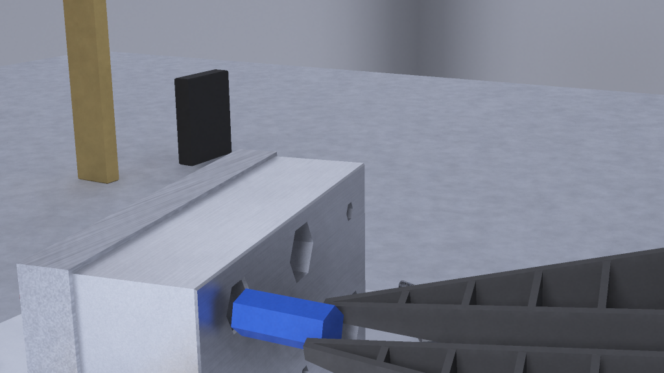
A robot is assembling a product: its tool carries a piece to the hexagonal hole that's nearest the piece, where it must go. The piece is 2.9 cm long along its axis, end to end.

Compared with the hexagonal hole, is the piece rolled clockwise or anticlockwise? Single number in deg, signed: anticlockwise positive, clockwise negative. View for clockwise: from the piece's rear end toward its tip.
+17
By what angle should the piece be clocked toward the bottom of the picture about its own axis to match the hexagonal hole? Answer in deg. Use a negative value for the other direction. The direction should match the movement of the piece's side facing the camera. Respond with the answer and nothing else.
-17
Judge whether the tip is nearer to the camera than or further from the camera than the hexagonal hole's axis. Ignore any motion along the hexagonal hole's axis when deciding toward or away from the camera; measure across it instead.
Nearer
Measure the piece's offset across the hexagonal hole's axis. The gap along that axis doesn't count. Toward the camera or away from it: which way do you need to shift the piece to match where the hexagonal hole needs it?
Away
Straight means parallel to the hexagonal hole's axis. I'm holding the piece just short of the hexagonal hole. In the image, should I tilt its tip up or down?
Down
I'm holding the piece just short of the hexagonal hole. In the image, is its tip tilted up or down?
Up
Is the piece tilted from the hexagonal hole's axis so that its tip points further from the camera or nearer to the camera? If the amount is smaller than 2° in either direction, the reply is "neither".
Further
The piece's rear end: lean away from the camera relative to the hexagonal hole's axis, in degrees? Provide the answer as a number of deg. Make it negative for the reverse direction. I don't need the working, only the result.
-8
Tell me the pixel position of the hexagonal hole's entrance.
x=239, y=305
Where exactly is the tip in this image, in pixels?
x=243, y=312
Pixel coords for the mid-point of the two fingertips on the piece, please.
x=315, y=328
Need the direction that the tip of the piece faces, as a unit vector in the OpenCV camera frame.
[-0.88, -0.11, 0.46]
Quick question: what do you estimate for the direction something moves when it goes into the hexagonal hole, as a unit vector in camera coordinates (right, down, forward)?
[-0.94, -0.08, 0.33]
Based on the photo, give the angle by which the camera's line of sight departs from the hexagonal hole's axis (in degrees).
66°
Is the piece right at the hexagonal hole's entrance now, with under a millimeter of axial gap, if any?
No
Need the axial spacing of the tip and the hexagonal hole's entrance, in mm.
4.0 mm
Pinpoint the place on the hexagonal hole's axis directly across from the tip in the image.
x=251, y=307
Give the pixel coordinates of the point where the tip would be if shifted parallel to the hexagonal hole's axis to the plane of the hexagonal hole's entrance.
x=230, y=310
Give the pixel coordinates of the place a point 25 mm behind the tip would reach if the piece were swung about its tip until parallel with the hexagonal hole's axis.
x=326, y=323
